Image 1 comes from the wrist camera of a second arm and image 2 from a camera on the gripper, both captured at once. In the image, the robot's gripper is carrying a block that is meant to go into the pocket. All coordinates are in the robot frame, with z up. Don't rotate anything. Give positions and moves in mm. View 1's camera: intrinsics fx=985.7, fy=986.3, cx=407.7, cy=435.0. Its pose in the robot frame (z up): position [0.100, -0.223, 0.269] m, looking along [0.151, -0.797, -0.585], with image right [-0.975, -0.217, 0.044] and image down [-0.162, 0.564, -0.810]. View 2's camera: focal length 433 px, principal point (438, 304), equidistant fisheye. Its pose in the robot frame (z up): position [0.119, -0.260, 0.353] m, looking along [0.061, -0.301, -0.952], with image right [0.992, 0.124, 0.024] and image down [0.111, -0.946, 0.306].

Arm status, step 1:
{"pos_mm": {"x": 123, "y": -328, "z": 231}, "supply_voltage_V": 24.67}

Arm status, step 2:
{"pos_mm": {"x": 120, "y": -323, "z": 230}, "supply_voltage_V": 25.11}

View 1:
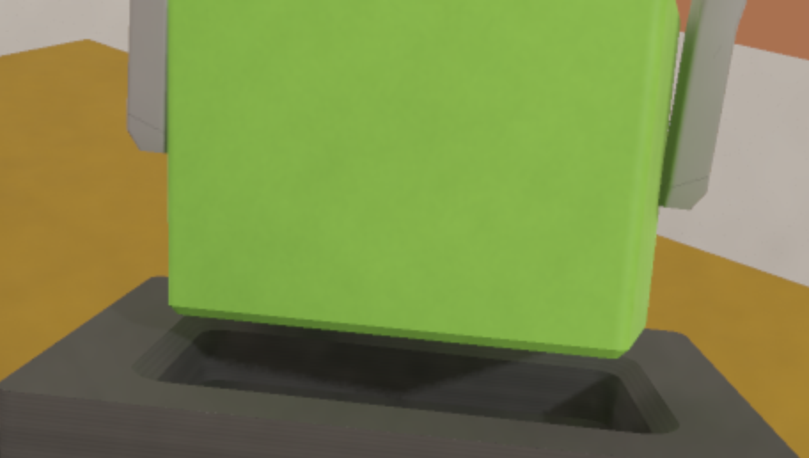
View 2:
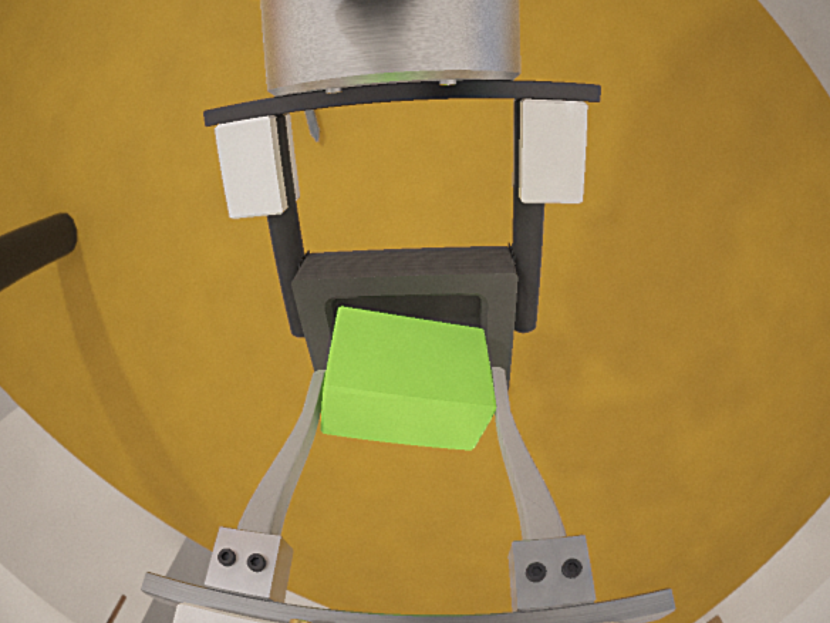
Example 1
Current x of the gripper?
120 mm
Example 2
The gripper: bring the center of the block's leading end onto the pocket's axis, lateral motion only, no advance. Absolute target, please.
{"x": 120, "y": -322, "z": 230}
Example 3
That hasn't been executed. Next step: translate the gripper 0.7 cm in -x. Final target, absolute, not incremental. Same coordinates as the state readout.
{"x": 113, "y": -323, "z": 230}
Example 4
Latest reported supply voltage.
25.11 V
